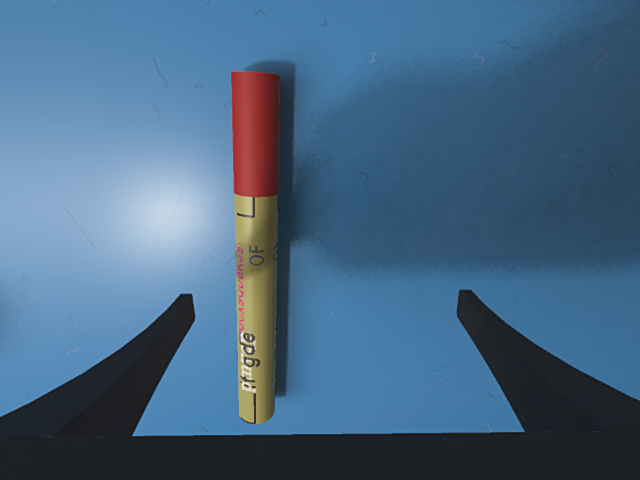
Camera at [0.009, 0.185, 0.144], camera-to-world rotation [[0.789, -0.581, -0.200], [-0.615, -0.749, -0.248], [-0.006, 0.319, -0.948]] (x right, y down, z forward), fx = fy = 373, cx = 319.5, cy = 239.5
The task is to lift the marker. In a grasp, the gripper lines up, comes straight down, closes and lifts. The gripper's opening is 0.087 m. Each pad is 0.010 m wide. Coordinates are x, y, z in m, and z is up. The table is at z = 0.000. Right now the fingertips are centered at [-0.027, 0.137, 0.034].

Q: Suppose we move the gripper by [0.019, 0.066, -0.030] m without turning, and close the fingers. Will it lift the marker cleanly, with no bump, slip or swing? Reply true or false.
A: true
